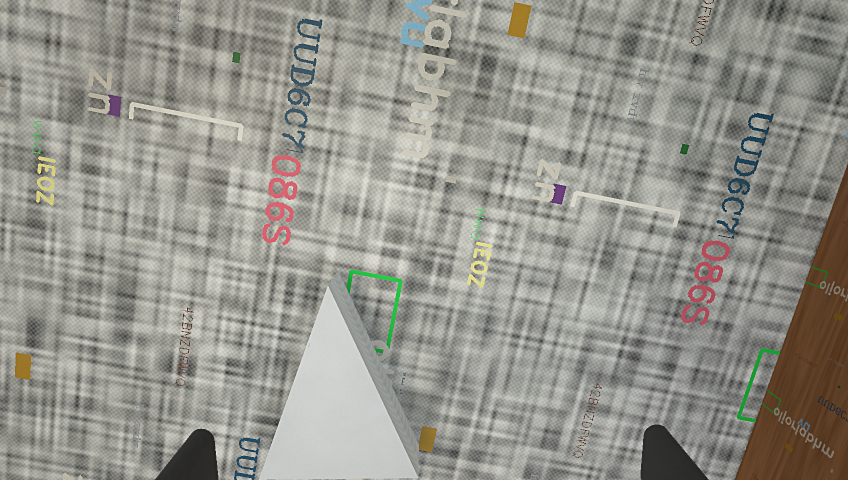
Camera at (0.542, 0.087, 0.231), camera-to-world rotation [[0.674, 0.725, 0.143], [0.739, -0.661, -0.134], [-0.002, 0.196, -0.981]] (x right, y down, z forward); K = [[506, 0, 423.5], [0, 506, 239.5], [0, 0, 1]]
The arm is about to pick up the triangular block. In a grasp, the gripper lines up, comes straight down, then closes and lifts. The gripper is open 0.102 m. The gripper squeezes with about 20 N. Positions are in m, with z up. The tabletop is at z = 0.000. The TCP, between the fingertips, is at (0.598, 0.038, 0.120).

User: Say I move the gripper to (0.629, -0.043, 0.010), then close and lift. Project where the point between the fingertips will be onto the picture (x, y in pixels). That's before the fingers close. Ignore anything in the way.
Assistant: (347, 457)

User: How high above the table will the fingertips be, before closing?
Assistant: 0.010 m

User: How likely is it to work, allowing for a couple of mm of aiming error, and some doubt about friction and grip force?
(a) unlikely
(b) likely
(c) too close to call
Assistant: b
